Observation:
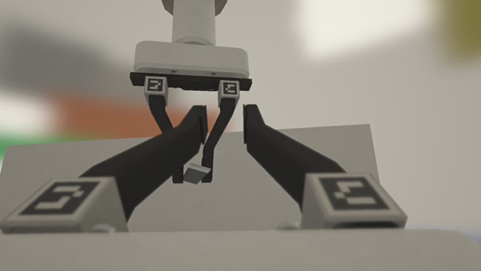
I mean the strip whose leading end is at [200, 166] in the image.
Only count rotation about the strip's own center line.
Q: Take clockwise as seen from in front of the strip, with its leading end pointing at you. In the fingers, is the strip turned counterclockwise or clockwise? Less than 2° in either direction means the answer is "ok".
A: Clockwise
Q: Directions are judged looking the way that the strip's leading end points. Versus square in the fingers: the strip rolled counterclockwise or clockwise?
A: Counterclockwise
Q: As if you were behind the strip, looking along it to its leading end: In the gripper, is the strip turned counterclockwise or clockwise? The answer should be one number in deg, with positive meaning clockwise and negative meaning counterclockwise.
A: -16
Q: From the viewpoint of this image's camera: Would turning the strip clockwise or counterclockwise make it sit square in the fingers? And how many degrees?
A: Counterclockwise, 16°
